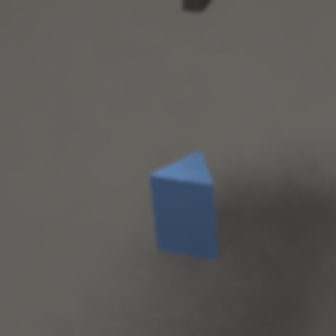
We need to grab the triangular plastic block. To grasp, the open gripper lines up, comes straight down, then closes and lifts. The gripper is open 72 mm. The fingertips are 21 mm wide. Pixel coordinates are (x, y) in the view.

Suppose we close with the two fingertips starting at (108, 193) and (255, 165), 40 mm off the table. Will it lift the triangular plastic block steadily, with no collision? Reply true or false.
true
